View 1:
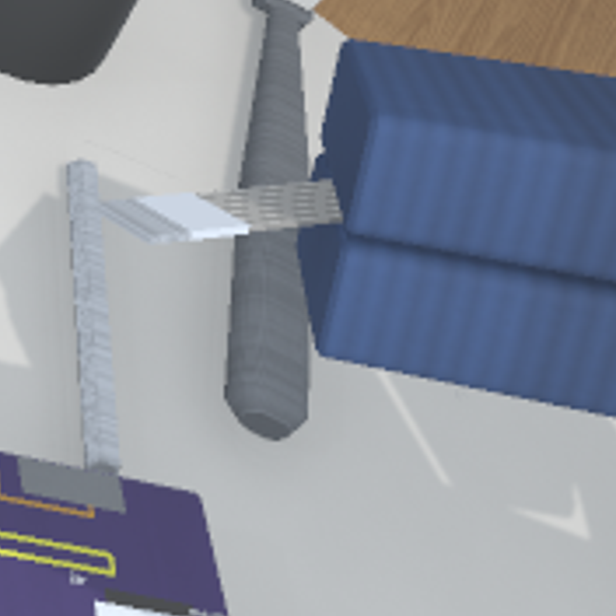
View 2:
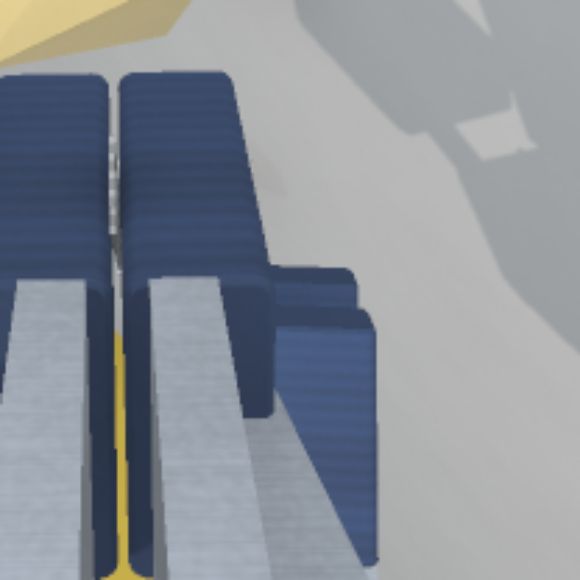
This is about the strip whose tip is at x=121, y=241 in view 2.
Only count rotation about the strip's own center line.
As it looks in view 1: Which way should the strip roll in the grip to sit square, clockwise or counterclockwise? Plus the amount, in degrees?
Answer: 0.0°
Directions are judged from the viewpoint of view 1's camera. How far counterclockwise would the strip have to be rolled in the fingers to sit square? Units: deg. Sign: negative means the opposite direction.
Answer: 0.0
